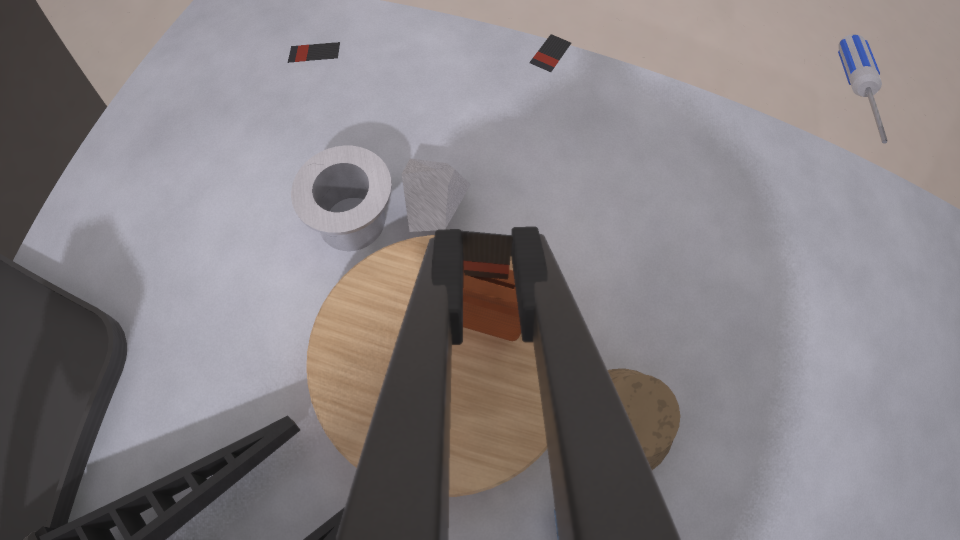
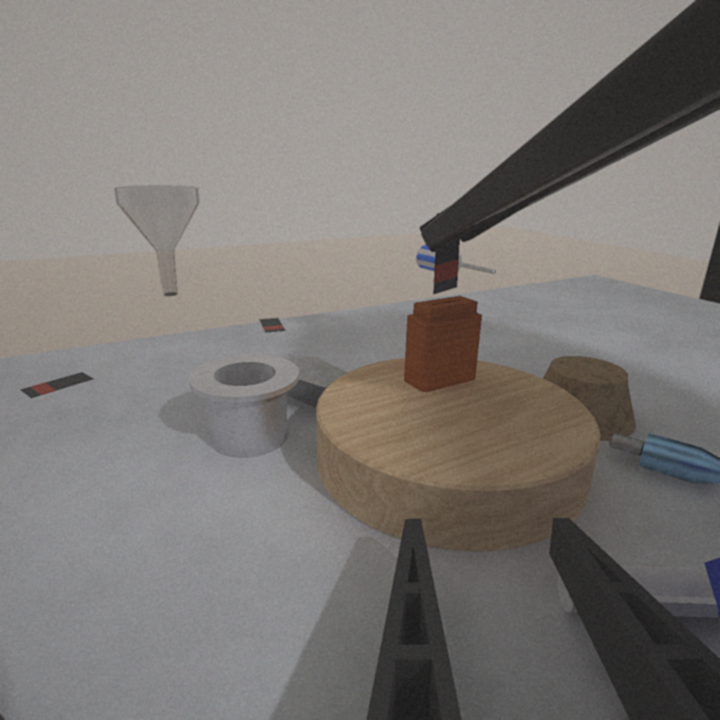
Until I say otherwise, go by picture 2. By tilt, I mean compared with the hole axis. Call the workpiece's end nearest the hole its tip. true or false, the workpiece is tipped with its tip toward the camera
false
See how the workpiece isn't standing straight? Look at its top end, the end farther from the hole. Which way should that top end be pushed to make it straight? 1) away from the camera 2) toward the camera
1
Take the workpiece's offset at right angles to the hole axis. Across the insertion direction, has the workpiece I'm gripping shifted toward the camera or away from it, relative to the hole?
It has shifted toward the camera.
